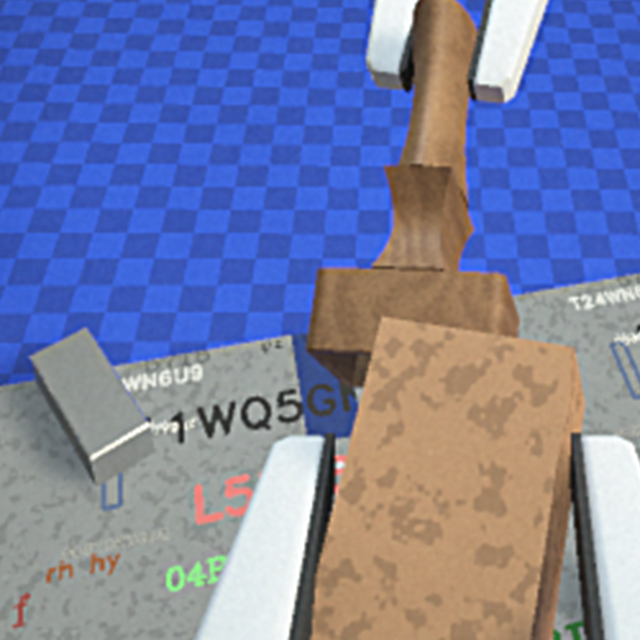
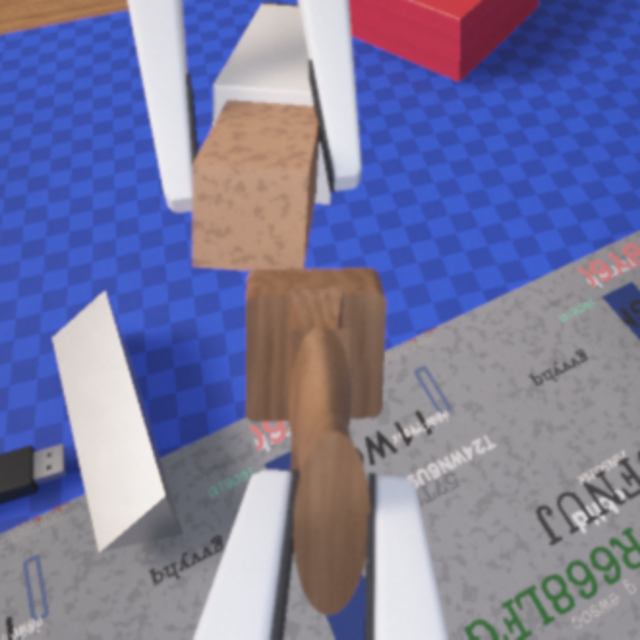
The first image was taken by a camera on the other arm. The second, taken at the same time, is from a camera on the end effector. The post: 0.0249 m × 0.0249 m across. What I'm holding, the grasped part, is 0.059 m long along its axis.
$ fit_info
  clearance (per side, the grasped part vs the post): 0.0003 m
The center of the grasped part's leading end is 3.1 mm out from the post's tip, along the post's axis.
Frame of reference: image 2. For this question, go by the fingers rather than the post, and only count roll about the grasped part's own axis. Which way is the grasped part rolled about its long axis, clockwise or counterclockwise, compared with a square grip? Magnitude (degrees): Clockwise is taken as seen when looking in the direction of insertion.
0 degrees
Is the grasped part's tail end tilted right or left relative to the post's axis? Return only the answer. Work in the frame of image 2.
right
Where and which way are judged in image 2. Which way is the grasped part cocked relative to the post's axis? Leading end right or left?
left
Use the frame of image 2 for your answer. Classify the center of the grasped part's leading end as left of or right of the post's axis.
right
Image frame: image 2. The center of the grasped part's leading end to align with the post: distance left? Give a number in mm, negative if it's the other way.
18.6
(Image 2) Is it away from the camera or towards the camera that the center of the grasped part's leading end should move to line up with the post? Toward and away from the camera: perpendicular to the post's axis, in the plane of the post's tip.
towards
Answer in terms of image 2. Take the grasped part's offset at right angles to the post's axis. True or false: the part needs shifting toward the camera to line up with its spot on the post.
True
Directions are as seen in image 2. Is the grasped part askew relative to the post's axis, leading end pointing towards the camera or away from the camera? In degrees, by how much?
away, 6 degrees
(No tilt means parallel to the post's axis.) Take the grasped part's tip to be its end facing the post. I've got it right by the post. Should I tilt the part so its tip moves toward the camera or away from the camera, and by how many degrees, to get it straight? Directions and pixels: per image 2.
Tip toward the camera, 6°
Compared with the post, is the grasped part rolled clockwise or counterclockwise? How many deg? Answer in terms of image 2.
counterclockwise, 2 degrees
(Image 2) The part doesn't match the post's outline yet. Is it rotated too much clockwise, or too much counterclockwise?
It's rotated too much counterclockwise.
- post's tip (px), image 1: [488, 362]
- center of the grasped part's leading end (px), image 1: [416, 374]
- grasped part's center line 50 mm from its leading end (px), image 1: [442, 82]
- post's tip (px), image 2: [249, 220]
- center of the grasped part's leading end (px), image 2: [312, 328]
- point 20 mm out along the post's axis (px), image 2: [234, 268]
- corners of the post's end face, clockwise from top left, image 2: [192, 164], [308, 172], [303, 274], [192, 266]
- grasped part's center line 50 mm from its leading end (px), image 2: [327, 484]
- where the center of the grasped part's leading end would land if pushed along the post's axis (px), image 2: [313, 320]
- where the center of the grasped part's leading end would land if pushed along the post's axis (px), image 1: [411, 394]
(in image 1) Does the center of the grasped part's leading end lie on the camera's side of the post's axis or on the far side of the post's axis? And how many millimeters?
far side, 26.7 mm
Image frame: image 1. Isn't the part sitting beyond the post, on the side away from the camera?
Yes
